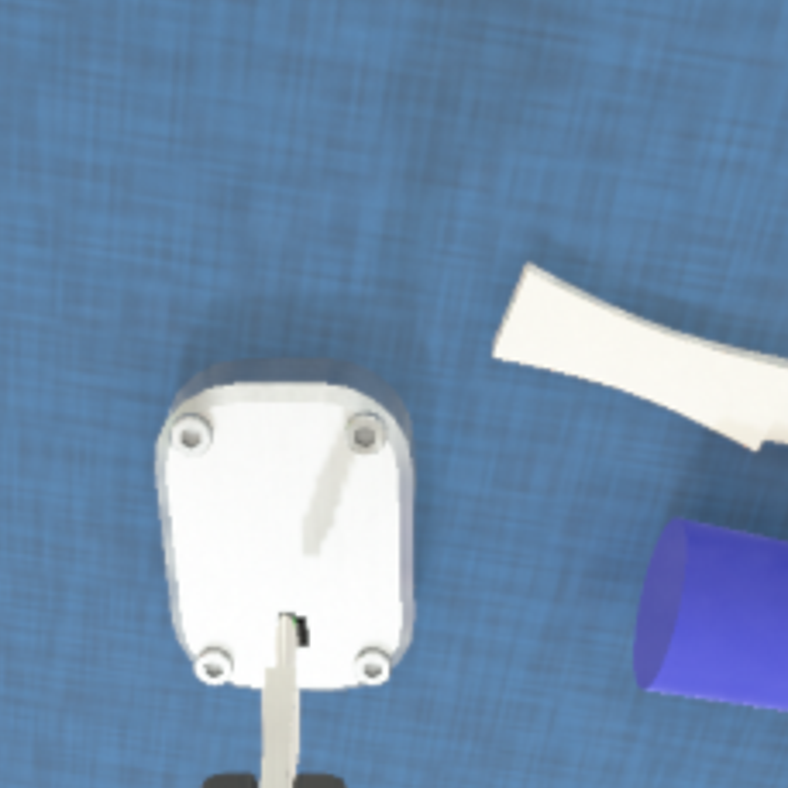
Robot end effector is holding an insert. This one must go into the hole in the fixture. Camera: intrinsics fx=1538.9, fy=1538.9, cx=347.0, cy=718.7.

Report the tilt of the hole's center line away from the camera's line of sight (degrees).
32°
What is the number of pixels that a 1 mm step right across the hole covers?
7.6
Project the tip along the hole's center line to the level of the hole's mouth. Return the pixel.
[293, 593]
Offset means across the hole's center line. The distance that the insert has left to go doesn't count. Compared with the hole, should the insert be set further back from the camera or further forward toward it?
Further back
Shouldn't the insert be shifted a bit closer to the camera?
No
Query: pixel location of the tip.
[287, 624]
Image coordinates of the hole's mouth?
[297, 631]
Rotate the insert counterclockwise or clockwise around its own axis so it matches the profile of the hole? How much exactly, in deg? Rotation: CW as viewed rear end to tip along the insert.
Unclear from this view: probably between 9° clockwise and 20° counterclockwise. A closer look or another angle would help.
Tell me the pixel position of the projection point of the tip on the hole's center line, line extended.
[292, 663]
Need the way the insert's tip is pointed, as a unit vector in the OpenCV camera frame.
[0.00, -0.55, 0.83]
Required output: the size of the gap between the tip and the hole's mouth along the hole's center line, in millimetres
7.9 mm
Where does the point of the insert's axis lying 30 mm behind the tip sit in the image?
[278, 762]
